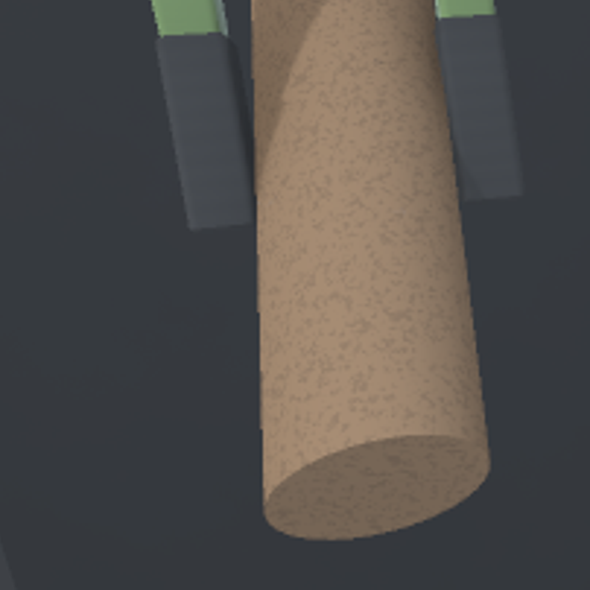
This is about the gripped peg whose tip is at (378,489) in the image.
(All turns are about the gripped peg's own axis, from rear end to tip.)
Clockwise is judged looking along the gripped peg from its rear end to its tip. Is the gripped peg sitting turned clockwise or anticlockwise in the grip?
clockwise
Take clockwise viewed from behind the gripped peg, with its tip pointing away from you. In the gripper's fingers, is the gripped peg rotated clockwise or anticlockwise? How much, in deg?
28° clockwise
